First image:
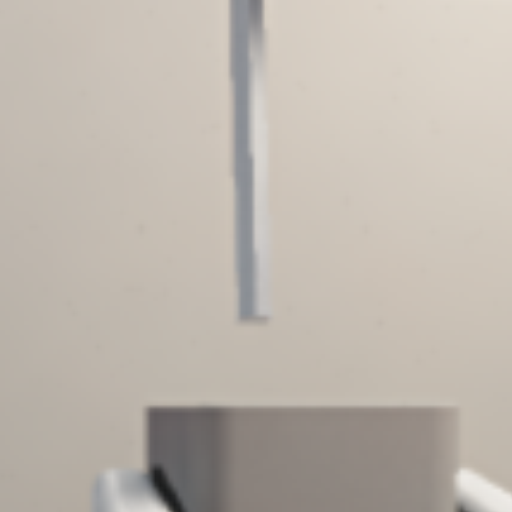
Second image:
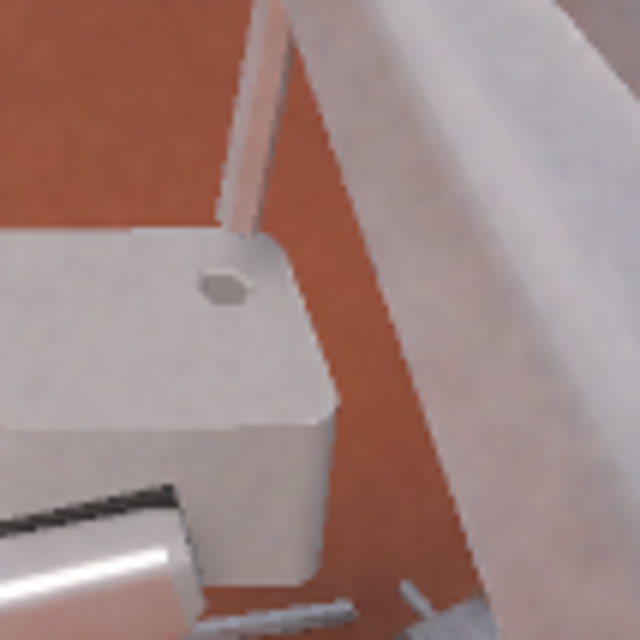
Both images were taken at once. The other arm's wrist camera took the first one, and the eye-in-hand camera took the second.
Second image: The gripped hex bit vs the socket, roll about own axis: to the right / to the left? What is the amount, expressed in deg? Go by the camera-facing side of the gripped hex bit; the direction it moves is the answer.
Unclear from this view: probably between 31° left and 0°. A closer look or another angle would help.

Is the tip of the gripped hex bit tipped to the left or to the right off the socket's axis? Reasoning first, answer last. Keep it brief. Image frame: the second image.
Tip at (238, 223)
10 mm back along its center line: (257, 116)
If it were straight, that would be at (246, 117)
The difference has a component of 11.3 px to the right
At about 13.34 px/mm, that's 11.3 / 13.34 = 0.8 mm
Its back end leans asin(0.8 / 10) = 5° that way, so its tip points to the left
So: left

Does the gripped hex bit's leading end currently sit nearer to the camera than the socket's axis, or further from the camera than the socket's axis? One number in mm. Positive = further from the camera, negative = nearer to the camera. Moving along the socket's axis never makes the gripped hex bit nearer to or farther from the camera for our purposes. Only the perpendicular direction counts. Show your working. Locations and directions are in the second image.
The second image: tip at (238, 223), socket at (224, 285)
The first image: tip at (254, 321), socket at (226, 406)
Let g be the gap along the axis, d the offset away from the second image's camera, and s the offset to the right in the second image
s ≈ 0.7 mm
In the second image it looks 4.8 mm out along the axis: 0.77 g + 0.63 d = 4.8
In the first image it looks 2.5 mm across the axis (right is positive): -1.0 d + 0.04 s = 2.5
Solving: g = 8.3 mm, d = -2.5 mm
So: -2.5

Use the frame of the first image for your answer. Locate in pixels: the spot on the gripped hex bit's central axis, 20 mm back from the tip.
(249, 118)

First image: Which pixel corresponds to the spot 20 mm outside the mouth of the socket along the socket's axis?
(229, 199)

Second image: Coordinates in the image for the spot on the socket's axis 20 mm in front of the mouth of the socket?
(239, 79)

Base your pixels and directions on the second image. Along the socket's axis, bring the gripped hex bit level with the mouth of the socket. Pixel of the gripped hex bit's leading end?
(231, 307)

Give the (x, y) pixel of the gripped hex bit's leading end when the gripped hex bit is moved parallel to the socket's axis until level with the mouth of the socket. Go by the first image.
(253, 406)

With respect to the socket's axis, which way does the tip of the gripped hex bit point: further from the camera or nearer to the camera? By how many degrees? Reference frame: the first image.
nearer, 5°

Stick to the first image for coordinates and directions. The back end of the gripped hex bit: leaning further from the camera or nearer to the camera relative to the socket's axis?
further
